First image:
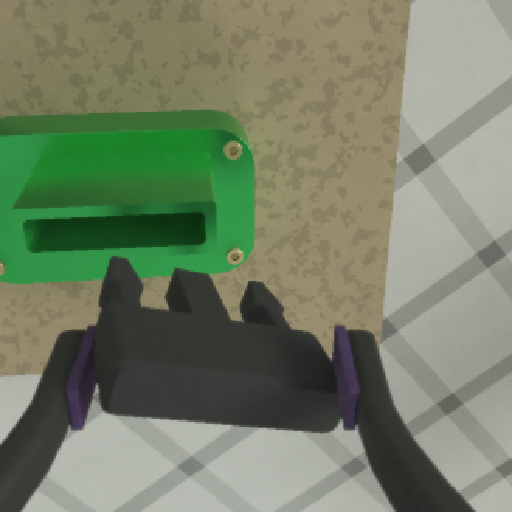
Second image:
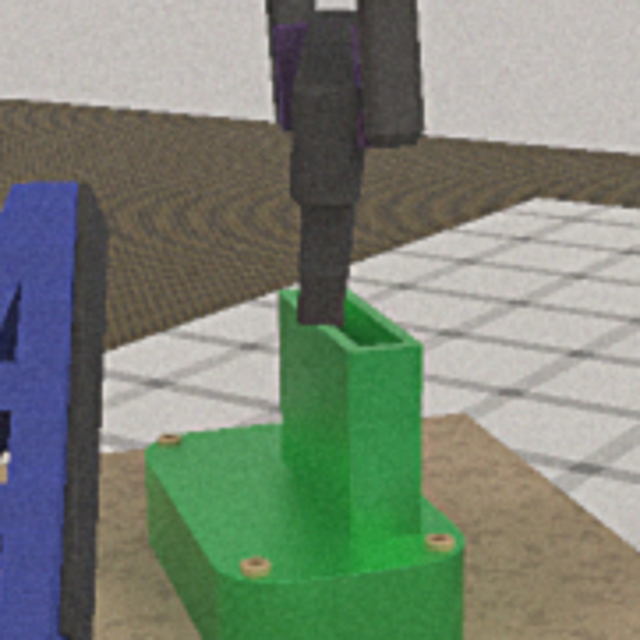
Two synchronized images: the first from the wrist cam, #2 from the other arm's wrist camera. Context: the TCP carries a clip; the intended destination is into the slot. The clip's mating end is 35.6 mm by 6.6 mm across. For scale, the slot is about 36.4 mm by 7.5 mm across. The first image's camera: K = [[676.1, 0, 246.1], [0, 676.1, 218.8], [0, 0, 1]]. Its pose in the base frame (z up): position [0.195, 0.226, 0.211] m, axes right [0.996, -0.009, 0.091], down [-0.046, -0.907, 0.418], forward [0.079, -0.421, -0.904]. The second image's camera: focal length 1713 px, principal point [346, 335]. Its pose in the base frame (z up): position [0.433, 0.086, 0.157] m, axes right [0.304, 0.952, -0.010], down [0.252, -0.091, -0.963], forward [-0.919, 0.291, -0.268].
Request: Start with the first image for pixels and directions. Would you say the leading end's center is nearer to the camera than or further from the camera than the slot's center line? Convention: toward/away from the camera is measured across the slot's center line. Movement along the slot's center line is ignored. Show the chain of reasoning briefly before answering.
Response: The first image: leading end at [186, 284], slot at [116, 232]
The second image: leading end at [327, 279], slot at [346, 315]
Let g be the gap along the axis, d the offset away from the first image's camera, and s the offset to the right in the first image
s ≈ 14.6 mm
In the first image it looks 7.5 mm out along the axis: 0.44 g + 0.89 d - 0.11 s = 7.5
In the second image it looks 5.5 mm out along the axis: 0.97 g - 0.04 d - 0.25 s = 5.5
Solving: g = 9.7 mm, d = 5.5 mm
Answer: further
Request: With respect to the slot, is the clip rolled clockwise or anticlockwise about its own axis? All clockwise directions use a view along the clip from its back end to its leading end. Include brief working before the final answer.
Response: Across its leading end, its midline runs from [106, 270] to [259, 296]
Matched to the slot, that would run from [103, 296] to [264, 272]
So it's rolled about 20° clockwise
Answer: clockwise
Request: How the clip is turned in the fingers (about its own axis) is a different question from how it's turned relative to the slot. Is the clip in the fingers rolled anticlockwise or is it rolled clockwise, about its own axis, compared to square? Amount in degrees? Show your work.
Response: Across its leading end, its midline runs from [106, 270] to [259, 296]
Square in the fingers, that would run from [103, 296] to [264, 272]
So it's rolled about 20° clockwise
Answer: clockwise, 20°
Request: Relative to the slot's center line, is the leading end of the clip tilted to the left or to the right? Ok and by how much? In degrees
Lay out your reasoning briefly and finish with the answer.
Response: Leading end at [186, 284]
30 mm back along its center line: [225, 377]
If it were straight, that would be at [188, 381]
The difference has a component of 36.6 px to the right
At about 6.35 px/mm, that's 36.6 / 6.35 = 5.8 mm
Its back end leans asin(5.8 / 30) = 11° that way, so its leading end points to the left
Answer: left, 11°
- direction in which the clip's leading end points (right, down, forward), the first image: [-0.28, -0.41, 0.87]
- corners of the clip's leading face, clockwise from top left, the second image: [312, 236], [353, 239], [343, 327], [296, 324]
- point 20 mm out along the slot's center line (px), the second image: [344, 193]
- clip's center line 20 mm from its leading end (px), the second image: [332, 154]
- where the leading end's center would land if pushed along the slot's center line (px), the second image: [327, 342]
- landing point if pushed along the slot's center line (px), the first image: [185, 260]
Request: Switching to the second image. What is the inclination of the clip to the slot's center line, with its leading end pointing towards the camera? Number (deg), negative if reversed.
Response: -11
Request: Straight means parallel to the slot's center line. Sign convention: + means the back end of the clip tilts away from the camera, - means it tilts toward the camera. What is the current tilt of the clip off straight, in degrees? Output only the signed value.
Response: -11
